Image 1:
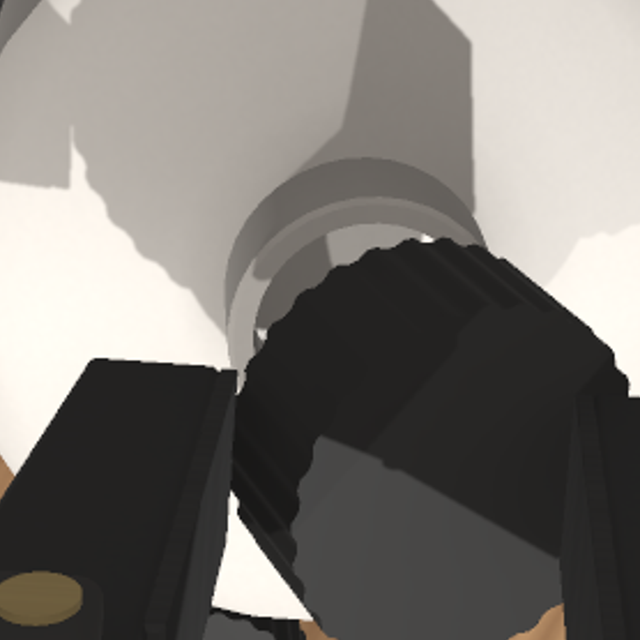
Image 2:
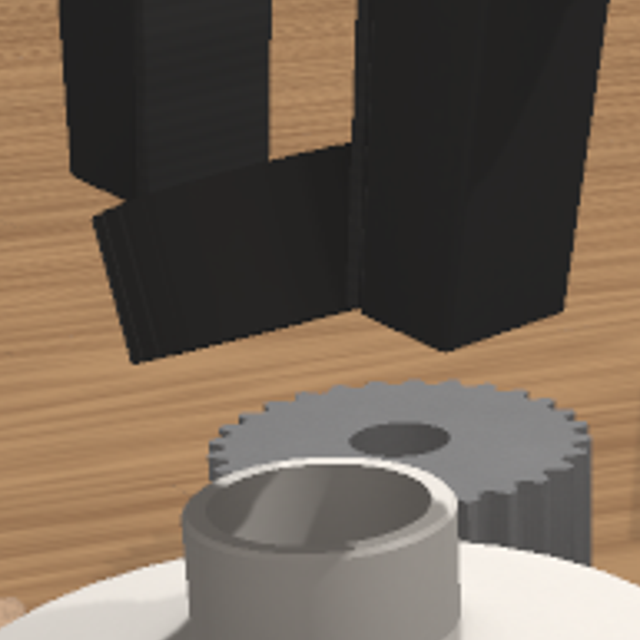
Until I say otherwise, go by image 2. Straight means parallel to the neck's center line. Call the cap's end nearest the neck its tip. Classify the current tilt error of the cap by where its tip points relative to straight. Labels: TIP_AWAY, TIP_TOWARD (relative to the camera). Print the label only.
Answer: TIP_TOWARD

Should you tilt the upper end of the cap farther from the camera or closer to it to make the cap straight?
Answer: closer

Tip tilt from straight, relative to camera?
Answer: 17° toward the camera.

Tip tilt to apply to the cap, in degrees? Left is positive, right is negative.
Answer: +11°

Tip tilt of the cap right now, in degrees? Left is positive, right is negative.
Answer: -11°

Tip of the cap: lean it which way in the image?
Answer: Left

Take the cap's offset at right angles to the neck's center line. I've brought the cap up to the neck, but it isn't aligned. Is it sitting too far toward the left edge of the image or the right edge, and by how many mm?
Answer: The left edge, 0.9 mm

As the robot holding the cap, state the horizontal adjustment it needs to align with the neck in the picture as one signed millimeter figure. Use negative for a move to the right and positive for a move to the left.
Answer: -0.9 mm

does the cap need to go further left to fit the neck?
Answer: no
